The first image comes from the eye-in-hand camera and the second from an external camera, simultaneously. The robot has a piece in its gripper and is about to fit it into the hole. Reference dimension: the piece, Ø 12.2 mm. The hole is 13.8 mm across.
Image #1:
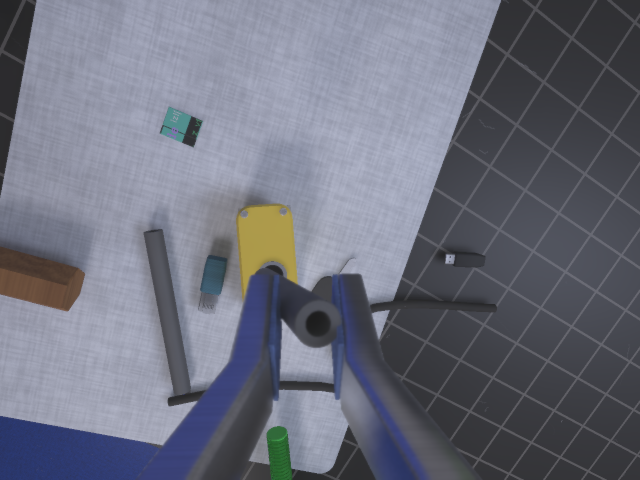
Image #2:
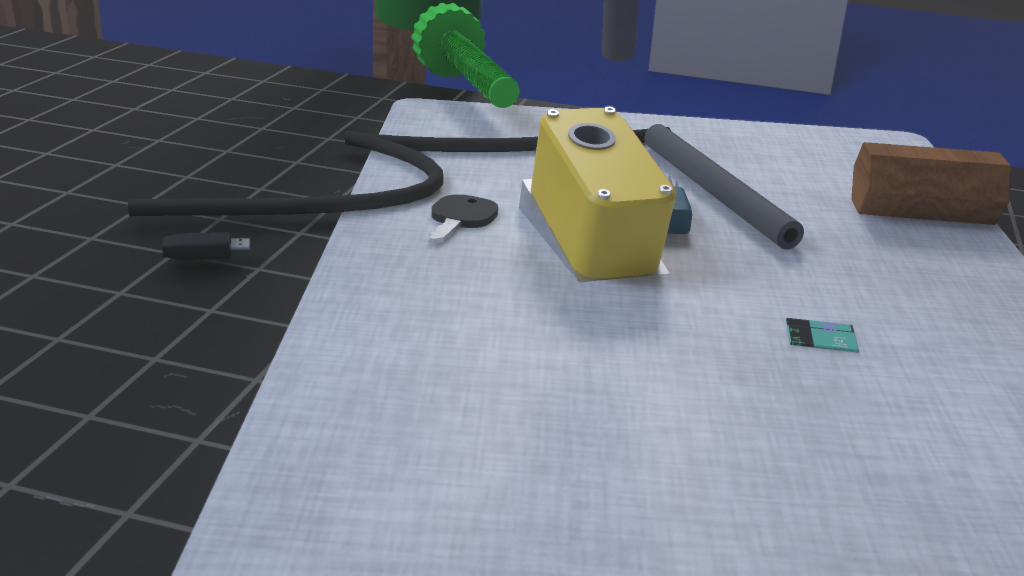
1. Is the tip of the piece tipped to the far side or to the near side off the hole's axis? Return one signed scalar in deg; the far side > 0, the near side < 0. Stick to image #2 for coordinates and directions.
3
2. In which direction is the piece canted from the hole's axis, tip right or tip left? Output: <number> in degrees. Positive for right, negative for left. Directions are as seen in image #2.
7
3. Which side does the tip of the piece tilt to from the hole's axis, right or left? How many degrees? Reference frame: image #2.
right, 7 deg
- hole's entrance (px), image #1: (272, 276)
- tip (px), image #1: (264, 279)
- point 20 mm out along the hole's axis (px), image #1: (272, 279)
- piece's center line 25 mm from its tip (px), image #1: (270, 284)
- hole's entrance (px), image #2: (592, 134)
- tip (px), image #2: (618, 53)
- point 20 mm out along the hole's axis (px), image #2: (600, 87)
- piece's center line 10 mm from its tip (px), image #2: (620, 27)
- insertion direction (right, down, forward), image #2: [-0.12, 0.78, 0.61]
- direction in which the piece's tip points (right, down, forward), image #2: [0.01, 0.76, 0.65]
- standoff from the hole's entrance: 34.7 mm
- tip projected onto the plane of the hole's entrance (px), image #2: (603, 137)
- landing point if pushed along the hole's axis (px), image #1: (265, 273)
